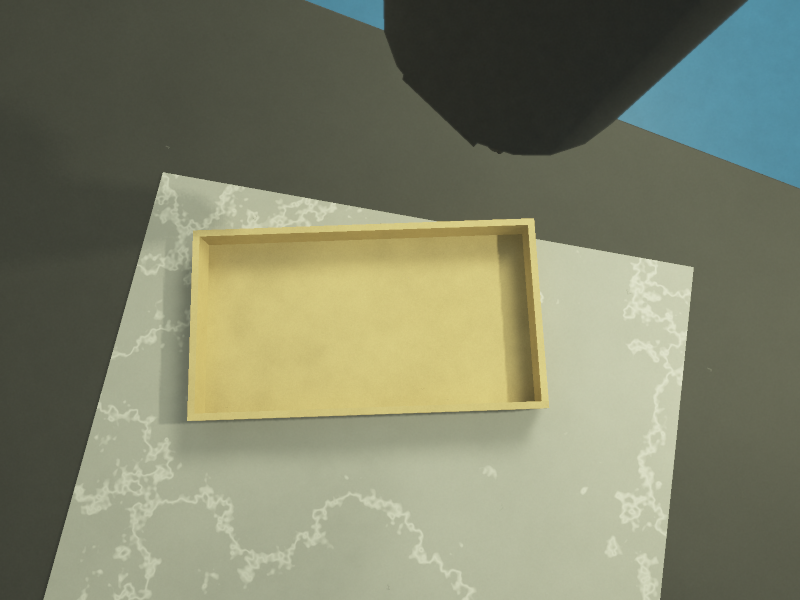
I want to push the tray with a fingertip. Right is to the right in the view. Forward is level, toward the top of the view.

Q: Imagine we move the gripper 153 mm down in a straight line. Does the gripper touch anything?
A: Yes.
